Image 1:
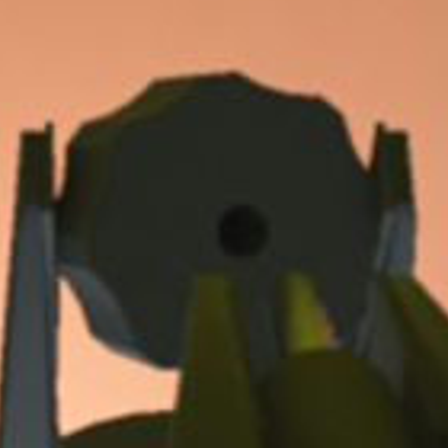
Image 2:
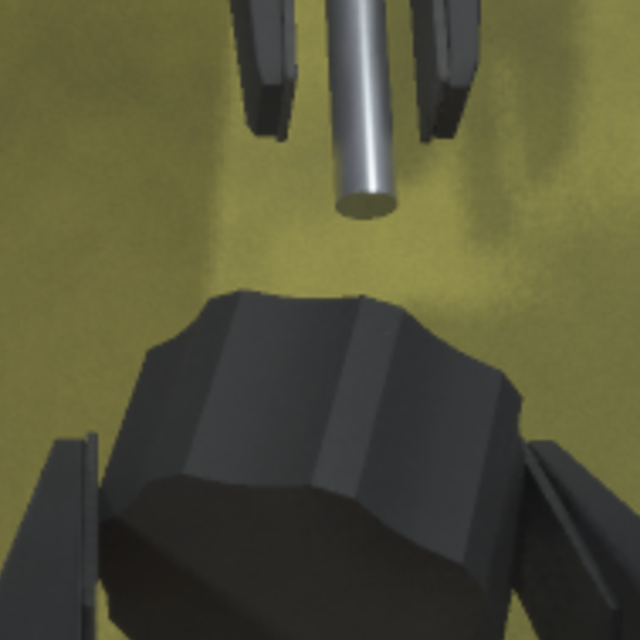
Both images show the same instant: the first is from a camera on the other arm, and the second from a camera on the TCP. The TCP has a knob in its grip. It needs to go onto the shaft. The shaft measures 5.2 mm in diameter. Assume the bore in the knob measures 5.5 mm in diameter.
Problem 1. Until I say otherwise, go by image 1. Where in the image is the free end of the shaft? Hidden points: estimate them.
(292, 300)

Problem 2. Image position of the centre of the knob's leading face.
(243, 231)

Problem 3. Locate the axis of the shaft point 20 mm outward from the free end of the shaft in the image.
(274, 232)

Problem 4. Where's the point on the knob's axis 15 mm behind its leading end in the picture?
(194, 225)

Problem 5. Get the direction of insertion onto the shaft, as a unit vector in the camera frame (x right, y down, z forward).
[0.00, 0.26, -0.97]

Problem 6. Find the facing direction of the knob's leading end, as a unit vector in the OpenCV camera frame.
[0.28, 0.00, -0.96]

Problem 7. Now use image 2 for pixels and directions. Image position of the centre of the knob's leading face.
(336, 419)

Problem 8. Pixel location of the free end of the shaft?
(366, 205)

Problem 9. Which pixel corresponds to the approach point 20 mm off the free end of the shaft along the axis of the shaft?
(379, 432)

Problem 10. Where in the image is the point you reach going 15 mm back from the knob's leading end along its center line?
(294, 575)

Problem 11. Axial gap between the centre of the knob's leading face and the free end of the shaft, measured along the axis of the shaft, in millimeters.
19 mm

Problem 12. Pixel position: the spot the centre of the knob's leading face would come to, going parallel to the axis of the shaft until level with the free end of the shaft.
(326, 208)

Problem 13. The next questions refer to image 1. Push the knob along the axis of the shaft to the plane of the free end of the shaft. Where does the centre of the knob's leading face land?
(256, 294)

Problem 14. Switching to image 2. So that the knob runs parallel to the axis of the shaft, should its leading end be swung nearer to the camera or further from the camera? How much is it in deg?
nearer, 16.8°

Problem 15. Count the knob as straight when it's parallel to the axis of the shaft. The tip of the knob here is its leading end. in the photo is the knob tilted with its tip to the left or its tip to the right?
right

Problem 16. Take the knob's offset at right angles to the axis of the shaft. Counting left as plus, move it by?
-3 mm

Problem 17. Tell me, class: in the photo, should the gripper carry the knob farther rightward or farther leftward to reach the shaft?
It should carry it farther rightward.
